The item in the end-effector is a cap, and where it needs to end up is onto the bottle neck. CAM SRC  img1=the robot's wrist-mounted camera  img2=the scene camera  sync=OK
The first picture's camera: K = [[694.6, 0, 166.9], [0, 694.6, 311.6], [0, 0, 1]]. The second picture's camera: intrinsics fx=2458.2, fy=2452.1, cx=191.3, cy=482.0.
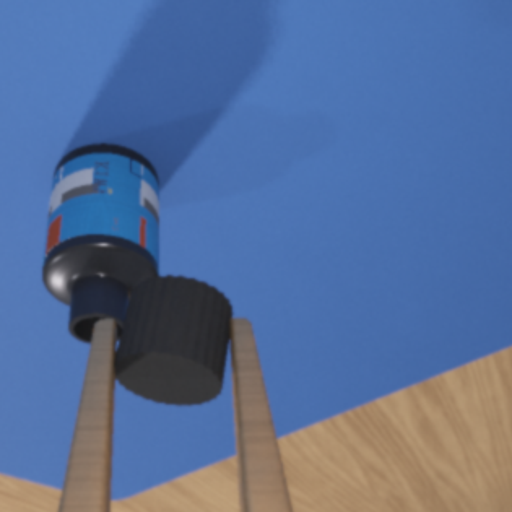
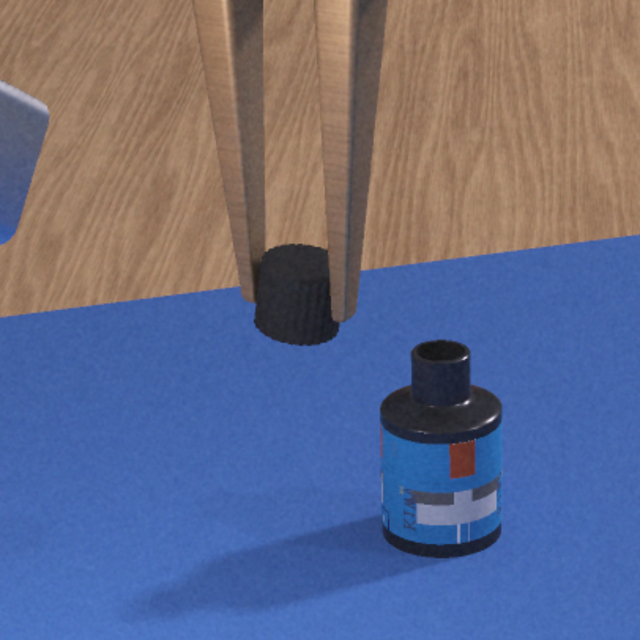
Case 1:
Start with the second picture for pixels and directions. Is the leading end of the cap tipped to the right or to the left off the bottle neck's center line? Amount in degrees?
Left, 9°

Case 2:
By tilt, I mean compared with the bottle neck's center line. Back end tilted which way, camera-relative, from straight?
Toward the camera.

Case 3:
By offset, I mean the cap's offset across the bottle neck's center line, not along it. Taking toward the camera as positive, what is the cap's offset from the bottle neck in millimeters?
17.5 mm

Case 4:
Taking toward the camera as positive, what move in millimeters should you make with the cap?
-17.5 mm
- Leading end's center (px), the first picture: (181, 306)
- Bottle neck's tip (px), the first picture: (97, 330)
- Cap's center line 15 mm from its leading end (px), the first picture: (168, 371)
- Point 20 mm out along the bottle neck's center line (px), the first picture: (93, 401)
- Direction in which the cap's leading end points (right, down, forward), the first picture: [0.17, -0.83, 0.53]
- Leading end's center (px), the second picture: (296, 325)
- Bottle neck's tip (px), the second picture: (440, 351)
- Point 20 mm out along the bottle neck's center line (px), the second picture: (440, 277)
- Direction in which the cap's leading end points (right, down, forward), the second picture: [-0.10, 0.84, 0.53]
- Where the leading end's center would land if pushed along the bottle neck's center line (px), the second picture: (298, 383)
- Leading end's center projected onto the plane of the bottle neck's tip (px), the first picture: (180, 245)
